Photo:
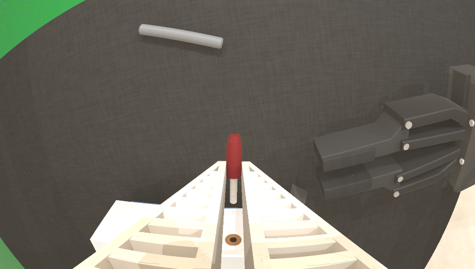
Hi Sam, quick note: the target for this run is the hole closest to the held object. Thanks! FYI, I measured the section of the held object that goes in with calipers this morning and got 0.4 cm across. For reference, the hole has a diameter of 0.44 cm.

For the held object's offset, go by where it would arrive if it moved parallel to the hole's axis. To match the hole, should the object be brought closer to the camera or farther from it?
Closer
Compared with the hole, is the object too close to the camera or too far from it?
Too far
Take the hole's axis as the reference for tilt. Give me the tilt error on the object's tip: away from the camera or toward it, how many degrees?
Toward the camera, 3°
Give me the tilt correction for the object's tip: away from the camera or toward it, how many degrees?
Away from the camera, 3°
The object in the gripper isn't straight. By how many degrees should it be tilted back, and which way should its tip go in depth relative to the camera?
3°, tip away from the camera
